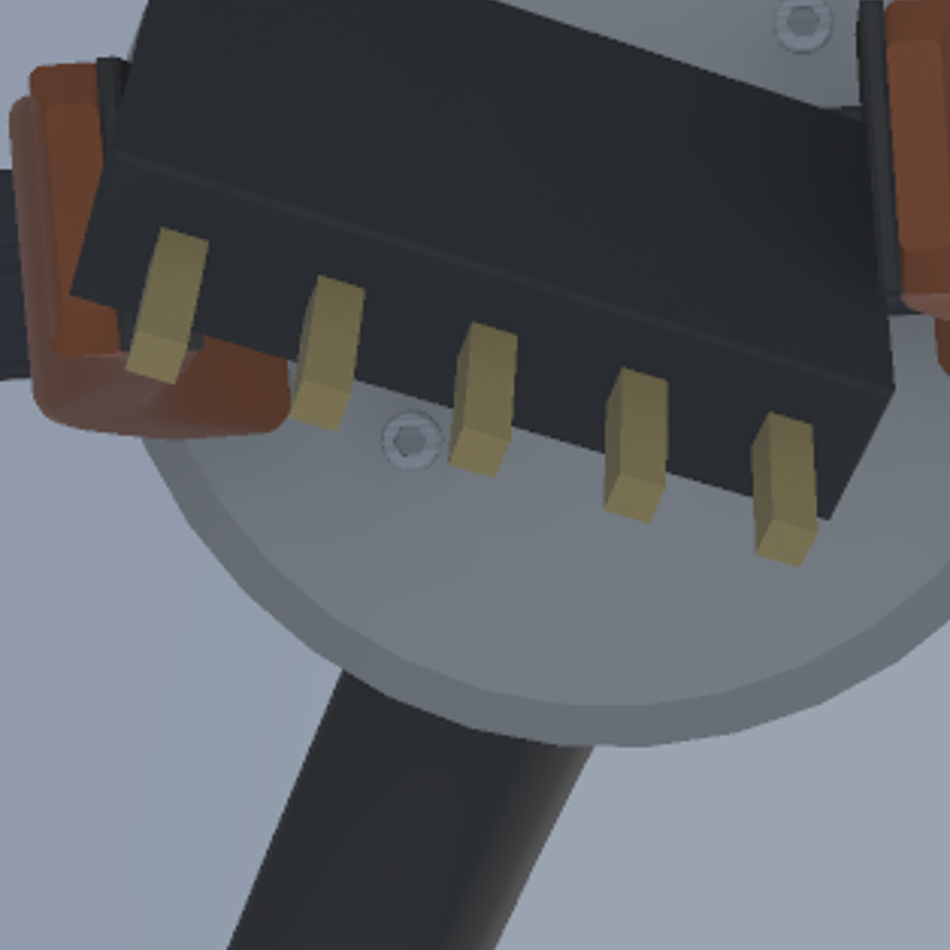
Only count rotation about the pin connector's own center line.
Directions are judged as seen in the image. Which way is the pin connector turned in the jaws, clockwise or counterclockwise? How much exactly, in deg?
clockwise, 25 degrees
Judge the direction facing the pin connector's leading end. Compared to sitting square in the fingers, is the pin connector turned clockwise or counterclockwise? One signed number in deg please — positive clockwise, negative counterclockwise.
25
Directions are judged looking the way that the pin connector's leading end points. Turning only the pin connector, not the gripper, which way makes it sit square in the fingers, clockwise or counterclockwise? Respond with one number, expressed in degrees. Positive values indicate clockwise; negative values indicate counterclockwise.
25
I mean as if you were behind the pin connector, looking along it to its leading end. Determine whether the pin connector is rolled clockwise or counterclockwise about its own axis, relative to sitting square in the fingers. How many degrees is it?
counterclockwise, 25 degrees
